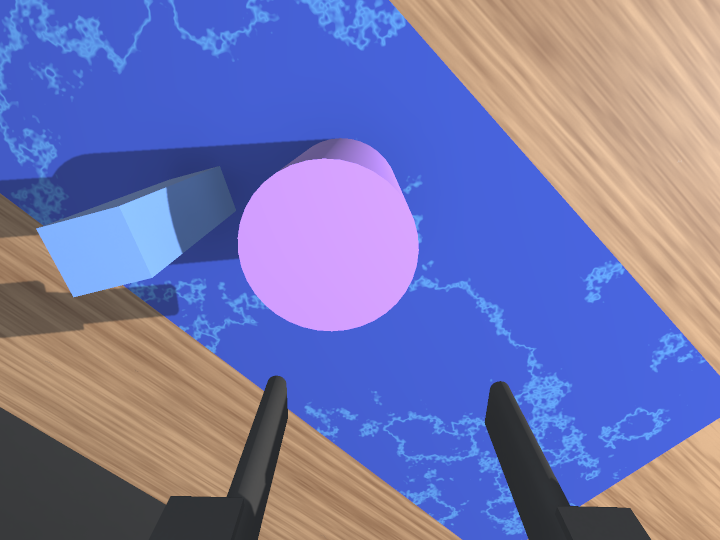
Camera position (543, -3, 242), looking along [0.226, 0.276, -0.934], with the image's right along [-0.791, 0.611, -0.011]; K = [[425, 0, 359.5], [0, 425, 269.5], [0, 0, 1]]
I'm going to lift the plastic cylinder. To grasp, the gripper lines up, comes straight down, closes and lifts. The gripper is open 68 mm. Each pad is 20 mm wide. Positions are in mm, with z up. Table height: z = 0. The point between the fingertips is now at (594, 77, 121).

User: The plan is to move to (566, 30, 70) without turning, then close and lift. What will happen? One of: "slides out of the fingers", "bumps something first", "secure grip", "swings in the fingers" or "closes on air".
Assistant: bumps something first

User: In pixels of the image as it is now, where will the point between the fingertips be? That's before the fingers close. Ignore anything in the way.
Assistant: (370, 210)

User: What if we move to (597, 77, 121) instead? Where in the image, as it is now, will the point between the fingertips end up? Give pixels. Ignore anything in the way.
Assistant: (380, 404)

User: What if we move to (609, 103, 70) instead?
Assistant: (389, 384)

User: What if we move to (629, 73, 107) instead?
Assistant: (307, 416)
